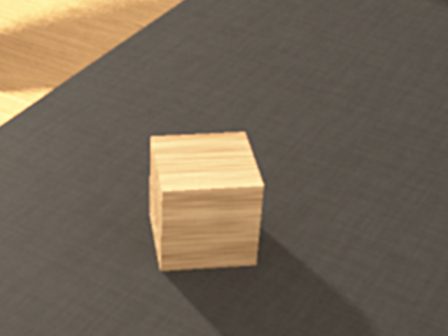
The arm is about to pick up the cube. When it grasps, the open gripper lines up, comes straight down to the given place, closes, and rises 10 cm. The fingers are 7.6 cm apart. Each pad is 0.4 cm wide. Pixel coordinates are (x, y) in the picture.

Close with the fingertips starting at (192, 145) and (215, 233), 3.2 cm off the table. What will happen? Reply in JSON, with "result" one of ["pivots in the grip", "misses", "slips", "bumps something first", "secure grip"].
{"result": "secure grip"}
